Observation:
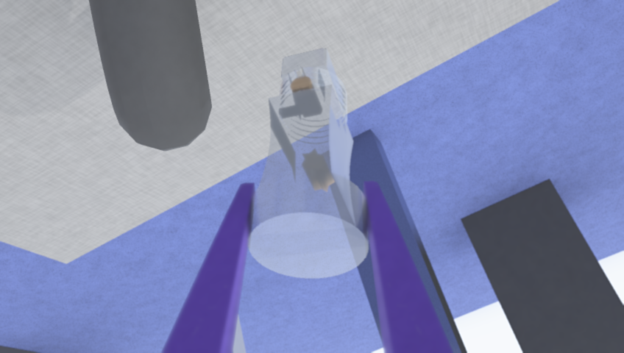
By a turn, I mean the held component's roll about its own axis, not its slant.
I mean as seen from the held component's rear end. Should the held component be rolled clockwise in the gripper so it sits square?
Yes
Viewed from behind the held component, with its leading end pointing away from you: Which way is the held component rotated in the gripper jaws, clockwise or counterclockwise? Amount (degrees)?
Counterclockwise, 16°
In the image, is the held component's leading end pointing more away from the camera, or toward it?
Away
